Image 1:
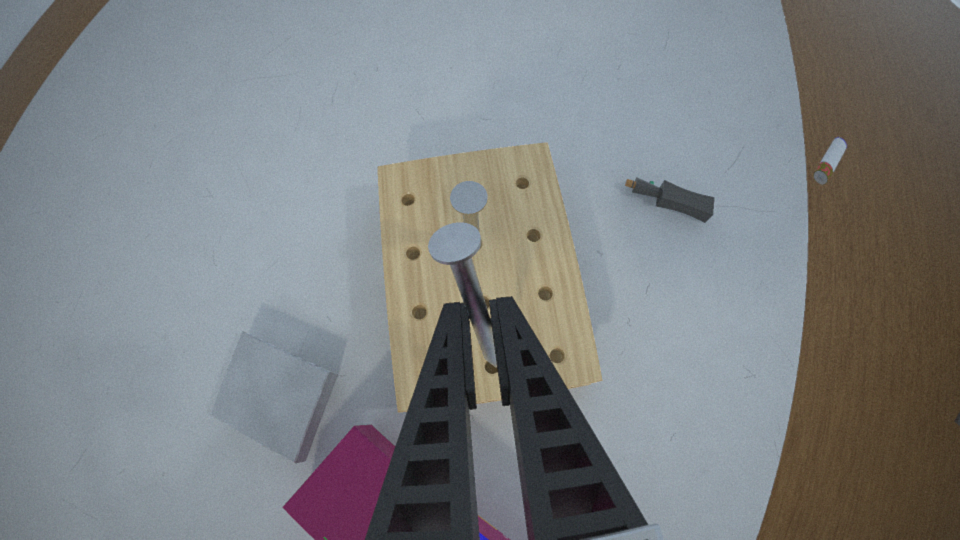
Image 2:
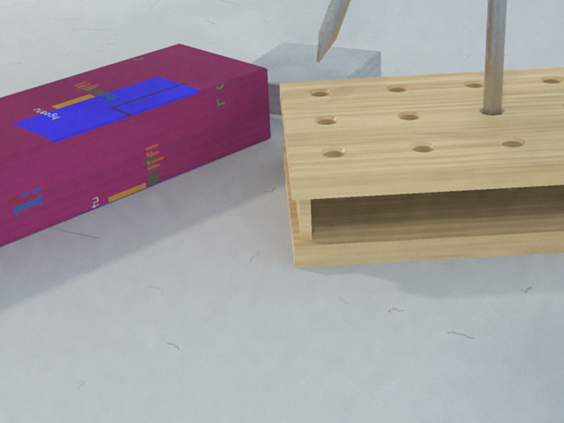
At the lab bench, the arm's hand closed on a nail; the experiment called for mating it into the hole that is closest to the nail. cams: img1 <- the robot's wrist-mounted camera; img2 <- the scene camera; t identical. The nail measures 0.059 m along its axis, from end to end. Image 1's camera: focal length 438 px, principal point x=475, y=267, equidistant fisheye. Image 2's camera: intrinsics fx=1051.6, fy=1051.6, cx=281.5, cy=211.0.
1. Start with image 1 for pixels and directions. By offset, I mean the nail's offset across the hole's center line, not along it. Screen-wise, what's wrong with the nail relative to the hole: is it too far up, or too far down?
It's too far down on the screen.

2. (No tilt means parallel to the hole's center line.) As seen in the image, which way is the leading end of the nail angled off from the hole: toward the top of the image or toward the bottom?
bottom

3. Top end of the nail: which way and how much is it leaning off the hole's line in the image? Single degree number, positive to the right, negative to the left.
-9°

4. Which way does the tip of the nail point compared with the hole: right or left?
Right

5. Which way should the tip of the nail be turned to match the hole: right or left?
Left

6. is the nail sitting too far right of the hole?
yes
